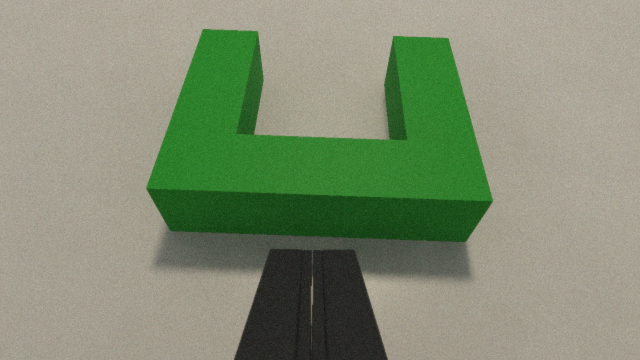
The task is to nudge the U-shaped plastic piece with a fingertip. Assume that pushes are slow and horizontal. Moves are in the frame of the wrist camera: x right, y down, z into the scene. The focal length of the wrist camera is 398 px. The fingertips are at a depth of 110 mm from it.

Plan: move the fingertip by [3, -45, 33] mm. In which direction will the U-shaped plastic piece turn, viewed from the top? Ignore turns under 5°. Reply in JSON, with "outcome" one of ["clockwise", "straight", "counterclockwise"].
{"outcome": "straight"}

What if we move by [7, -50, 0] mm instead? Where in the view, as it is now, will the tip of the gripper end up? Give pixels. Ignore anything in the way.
[336, 105]

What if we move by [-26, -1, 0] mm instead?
[217, 282]

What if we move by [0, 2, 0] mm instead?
[312, 292]

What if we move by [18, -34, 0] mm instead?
[375, 163]
